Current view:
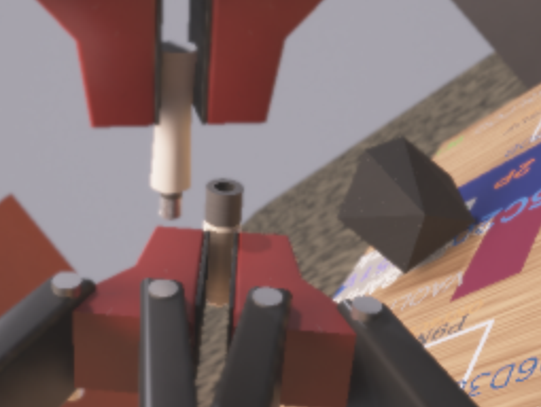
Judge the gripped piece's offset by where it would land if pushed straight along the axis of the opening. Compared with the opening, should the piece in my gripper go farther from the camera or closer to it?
It should go farther from the camera.
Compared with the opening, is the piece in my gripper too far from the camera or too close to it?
It's too close to the camera.
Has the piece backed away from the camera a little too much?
No
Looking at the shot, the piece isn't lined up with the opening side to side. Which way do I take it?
Right
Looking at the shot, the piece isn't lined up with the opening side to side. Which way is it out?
Left
